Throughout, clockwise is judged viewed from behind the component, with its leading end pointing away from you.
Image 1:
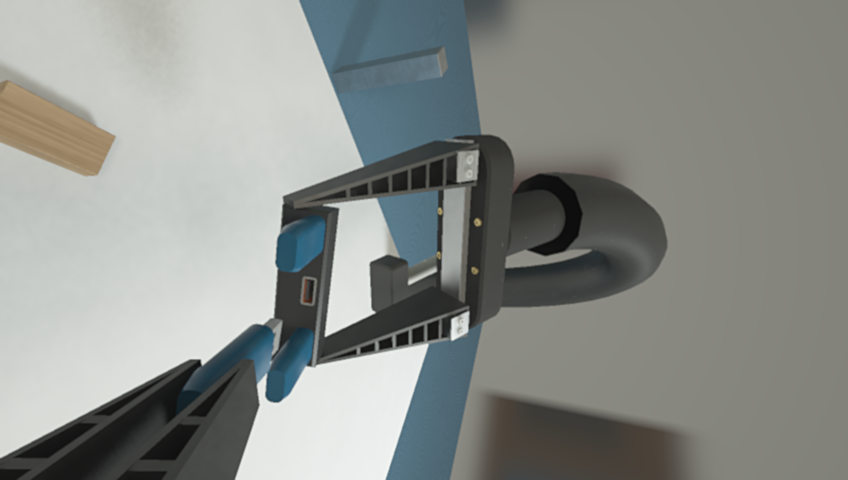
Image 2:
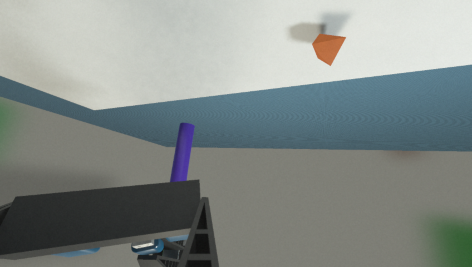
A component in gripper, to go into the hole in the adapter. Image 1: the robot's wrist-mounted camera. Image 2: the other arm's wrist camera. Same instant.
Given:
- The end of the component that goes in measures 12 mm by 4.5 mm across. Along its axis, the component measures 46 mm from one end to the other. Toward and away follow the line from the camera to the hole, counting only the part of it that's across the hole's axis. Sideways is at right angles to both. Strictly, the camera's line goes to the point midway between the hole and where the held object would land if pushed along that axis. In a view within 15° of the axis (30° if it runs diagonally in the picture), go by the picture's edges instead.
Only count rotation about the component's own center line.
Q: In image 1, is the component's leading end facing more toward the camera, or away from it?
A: away
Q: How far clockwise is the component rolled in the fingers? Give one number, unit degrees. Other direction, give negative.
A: 13
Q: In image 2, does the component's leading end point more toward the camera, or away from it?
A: toward
